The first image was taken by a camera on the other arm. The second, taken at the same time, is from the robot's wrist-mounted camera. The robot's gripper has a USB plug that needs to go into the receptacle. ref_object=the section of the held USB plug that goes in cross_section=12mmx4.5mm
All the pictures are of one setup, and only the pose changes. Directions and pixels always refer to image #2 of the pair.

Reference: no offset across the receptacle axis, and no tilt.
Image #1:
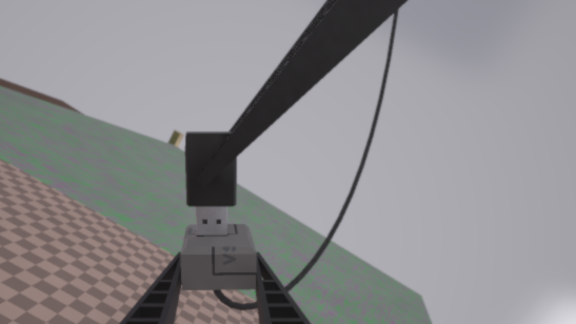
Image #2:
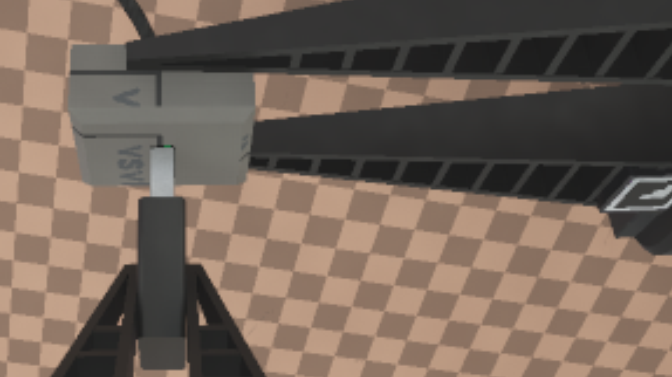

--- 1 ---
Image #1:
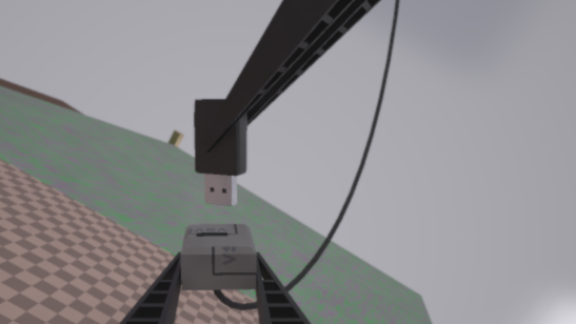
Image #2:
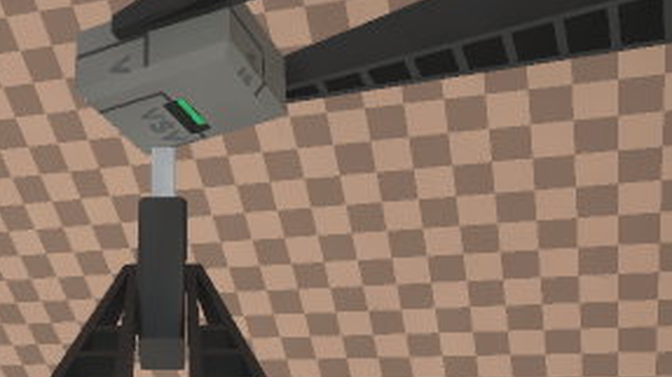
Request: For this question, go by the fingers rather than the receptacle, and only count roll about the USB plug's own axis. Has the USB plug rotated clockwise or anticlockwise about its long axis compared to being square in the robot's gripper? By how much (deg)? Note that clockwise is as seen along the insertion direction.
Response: 0°
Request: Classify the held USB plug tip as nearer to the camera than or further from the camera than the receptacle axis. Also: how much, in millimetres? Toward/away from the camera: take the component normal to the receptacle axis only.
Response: nearer, 2 mm
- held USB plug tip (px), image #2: (164, 163)
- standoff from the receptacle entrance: 12 mm

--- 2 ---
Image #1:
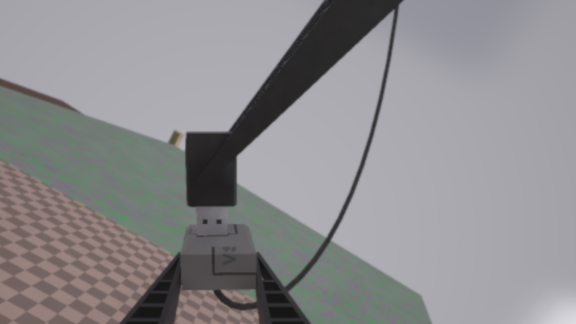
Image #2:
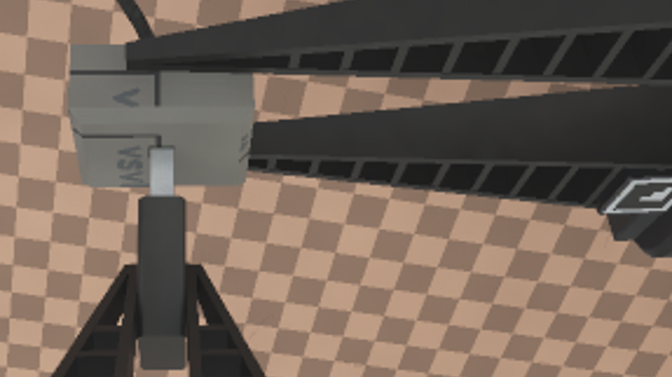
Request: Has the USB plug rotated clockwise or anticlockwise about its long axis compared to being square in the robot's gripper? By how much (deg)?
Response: 0°
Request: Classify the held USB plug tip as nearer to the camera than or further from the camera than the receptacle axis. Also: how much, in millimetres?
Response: 0 mm
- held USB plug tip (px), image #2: (162, 163)
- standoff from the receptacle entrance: 0 mm

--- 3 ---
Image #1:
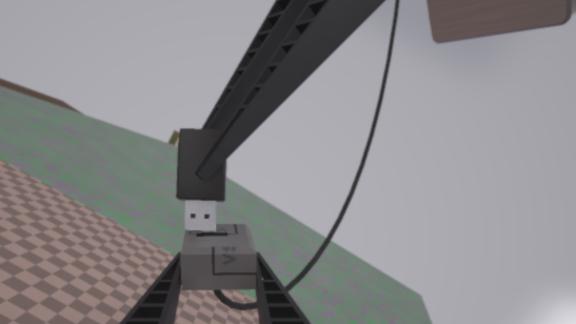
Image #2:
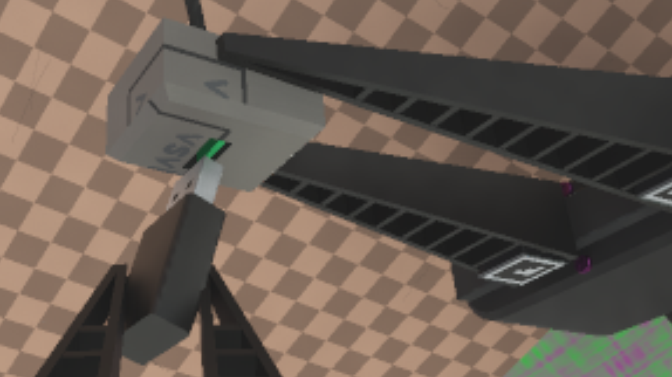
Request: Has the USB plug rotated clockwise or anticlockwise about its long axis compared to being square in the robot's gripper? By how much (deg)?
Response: clockwise, 31°
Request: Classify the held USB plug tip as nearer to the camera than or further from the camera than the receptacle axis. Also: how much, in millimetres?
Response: further, 4 mm
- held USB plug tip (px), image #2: (199, 174)
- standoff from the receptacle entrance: 2 mm

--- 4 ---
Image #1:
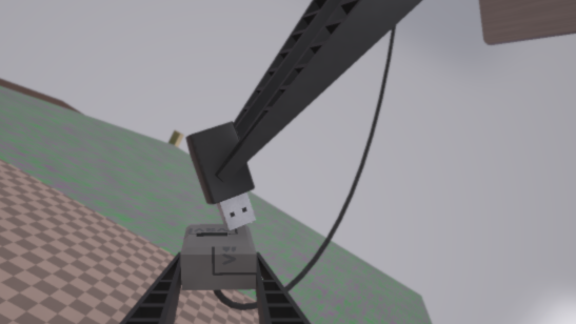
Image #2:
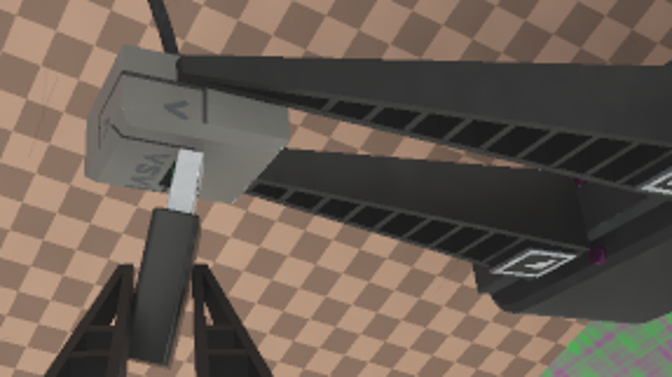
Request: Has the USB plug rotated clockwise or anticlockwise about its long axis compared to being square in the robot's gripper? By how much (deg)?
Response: anticlockwise, 2°
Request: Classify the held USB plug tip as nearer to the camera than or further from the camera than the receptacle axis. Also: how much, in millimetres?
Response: nearer, 11 mm
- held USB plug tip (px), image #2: (192, 158)
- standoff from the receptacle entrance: 3 mm
